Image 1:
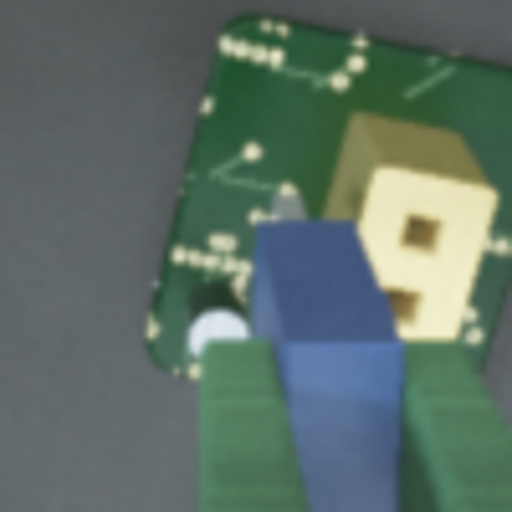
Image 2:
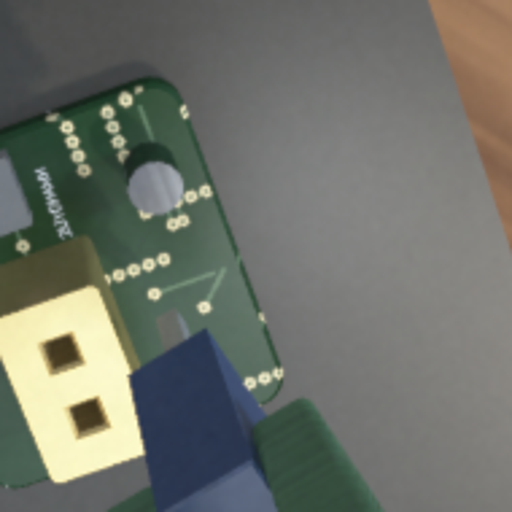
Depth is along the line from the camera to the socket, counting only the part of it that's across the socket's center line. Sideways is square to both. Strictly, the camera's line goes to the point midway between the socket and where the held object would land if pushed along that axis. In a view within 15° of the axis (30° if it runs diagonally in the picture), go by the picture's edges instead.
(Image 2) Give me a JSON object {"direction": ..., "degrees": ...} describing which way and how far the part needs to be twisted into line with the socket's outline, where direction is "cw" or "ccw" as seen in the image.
{"direction": "cw", "degrees": 12}
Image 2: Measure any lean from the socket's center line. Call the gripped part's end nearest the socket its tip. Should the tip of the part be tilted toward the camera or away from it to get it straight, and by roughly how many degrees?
Away from the camera, 2°
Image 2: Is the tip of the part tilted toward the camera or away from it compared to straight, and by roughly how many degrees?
Toward the camera, 2°
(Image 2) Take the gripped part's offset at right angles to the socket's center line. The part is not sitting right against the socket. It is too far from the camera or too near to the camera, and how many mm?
Too near to the camera, by 2.1 mm.
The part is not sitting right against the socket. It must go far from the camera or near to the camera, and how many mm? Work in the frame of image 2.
Far from the camera, by 2.1 mm.
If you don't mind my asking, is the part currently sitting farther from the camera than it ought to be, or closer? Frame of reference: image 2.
closer
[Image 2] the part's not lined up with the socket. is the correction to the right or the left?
to the left
